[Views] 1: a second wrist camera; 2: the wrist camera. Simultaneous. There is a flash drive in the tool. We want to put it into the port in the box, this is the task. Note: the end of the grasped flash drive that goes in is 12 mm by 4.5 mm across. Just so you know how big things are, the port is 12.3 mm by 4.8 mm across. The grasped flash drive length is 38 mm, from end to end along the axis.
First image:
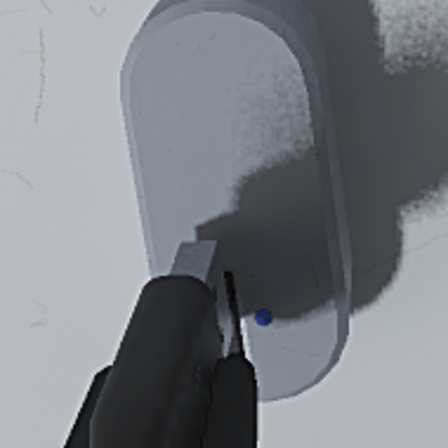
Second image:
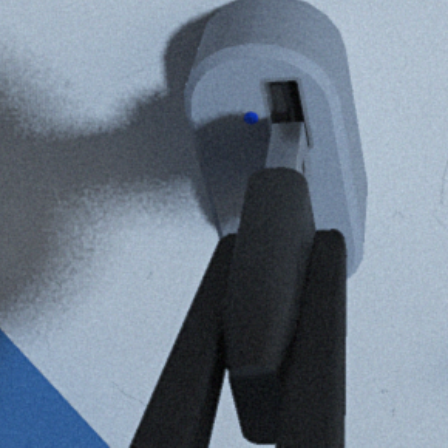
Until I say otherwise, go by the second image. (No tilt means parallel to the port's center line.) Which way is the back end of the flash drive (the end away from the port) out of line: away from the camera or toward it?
Toward it

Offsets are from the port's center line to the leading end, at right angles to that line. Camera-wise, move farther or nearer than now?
Nearer

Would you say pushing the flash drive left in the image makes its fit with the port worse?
No
